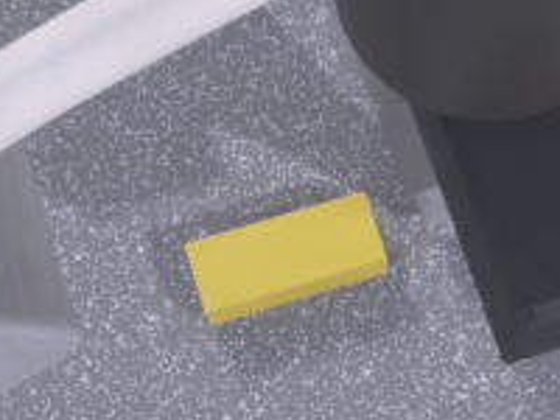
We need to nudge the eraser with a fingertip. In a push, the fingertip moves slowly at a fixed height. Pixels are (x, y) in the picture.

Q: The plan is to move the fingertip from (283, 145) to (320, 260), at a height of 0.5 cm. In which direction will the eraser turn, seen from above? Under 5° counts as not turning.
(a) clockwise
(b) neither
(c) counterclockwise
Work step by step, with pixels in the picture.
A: In the picture, it goes mostly down.
The center of mass is at (286, 258).
The push's line passes right of the center of mass.
Pushing down, right of the center of mass, turns it clockwise.
Answer: a
